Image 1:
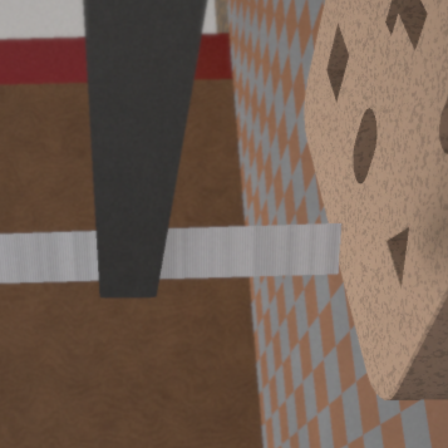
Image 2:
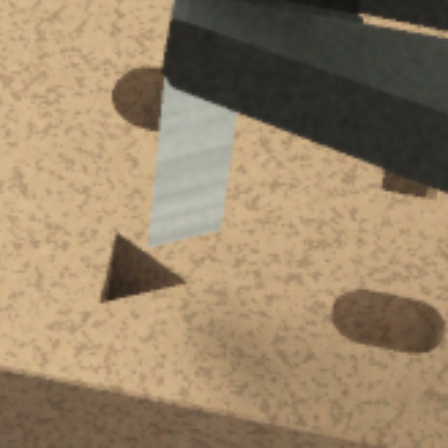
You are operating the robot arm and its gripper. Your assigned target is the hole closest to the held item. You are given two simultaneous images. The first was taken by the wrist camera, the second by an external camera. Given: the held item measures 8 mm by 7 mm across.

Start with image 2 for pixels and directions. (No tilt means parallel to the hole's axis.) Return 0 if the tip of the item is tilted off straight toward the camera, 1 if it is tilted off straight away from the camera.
0
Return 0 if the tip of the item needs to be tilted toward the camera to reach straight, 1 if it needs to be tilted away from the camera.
1
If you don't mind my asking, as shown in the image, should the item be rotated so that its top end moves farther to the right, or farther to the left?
Its top end should move 2.6° farther to the right.
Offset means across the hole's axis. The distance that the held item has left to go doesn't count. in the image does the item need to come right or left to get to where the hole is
left
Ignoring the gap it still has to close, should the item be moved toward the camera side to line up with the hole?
No
